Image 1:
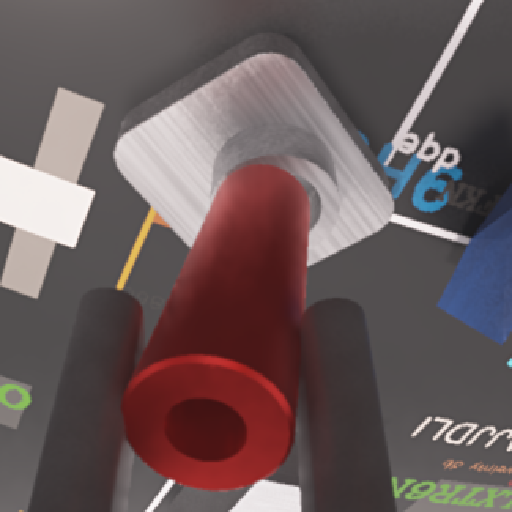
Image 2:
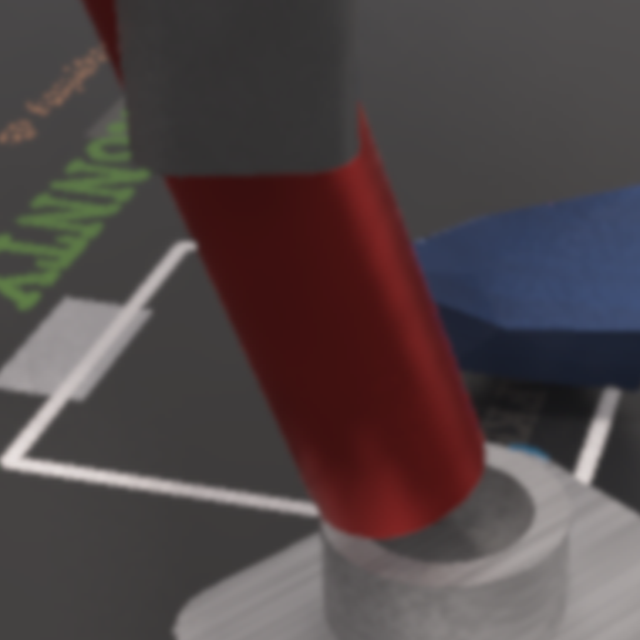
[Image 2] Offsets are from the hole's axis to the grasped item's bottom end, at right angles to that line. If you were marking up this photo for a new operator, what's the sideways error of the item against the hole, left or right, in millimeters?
Left, 6 mm

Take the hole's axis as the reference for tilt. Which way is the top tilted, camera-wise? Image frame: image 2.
Toward the camera.

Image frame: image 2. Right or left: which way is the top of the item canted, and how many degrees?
Left, 16 degrees

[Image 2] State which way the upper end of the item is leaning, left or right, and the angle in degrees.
Left, 16 degrees

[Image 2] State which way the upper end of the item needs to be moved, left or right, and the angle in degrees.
Right, 16 degrees

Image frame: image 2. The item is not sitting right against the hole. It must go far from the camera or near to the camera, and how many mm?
Far from the camera, by 4 mm.

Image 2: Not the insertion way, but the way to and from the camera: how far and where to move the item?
4 mm farther from the camera

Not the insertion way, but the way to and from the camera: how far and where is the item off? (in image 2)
4 mm too close to the camera
